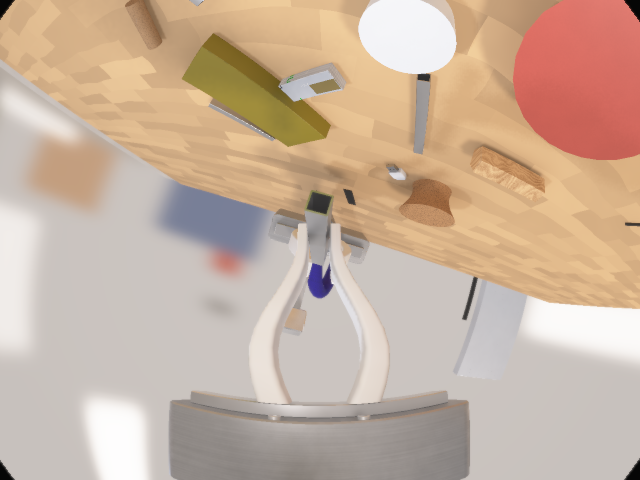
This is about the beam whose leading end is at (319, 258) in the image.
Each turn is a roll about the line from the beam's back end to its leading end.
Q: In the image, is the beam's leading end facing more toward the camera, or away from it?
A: Away
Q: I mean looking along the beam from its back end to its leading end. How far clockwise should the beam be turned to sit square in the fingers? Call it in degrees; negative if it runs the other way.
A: -17
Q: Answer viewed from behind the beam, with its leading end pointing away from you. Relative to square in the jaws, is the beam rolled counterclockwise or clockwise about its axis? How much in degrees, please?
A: Clockwise, 17 degrees
